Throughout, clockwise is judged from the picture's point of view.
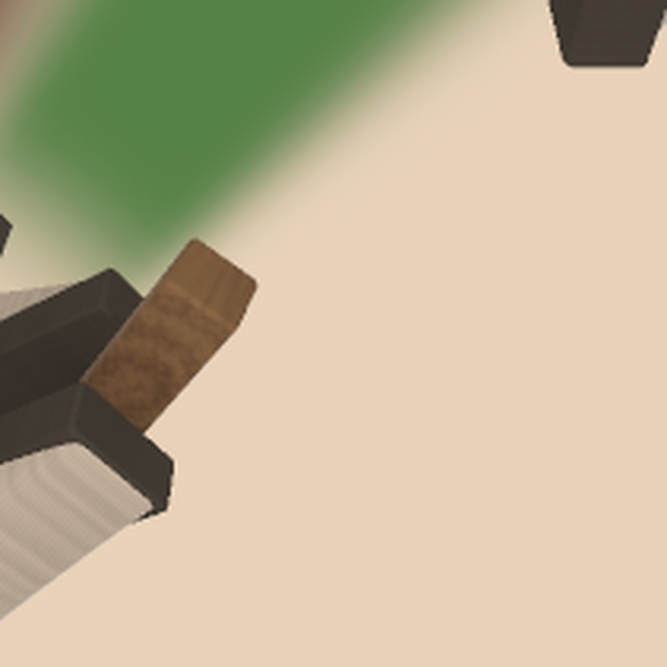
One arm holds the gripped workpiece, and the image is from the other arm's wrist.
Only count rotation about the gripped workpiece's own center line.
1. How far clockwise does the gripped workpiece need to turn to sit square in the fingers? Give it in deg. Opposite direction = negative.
-15.0
